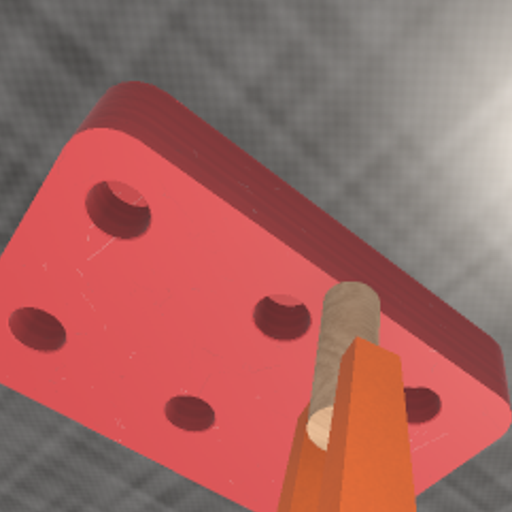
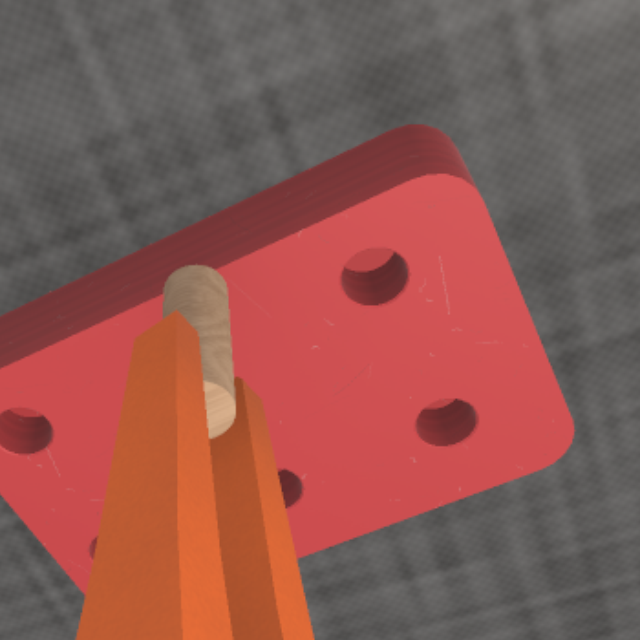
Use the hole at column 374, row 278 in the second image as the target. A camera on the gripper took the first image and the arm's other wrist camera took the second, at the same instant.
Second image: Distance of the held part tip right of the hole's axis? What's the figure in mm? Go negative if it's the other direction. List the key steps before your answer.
Tip at (195, 292), hole at (374, 278)
Gap along the axis ≈ 1.3 mm
Pushed straight in, it lands at (195, 289)
Its miss has a component of 178.6 px left
Scale that way ≈ 5.67 px/mm
Offset = 178.6 / 5.67 = 31.5 mm
Answer: -31.5
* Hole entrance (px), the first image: (414, 406)
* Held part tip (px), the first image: (351, 305)
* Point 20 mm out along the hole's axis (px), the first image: (415, 473)
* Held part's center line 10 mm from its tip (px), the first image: (349, 336)
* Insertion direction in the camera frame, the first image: [0.03, -0.69, 0.72]
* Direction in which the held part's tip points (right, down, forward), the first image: [0.03, -0.69, 0.72]
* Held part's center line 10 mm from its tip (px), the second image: (196, 323)
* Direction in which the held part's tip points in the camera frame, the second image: [0.01, -0.59, 0.81]
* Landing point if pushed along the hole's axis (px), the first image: (352, 301)
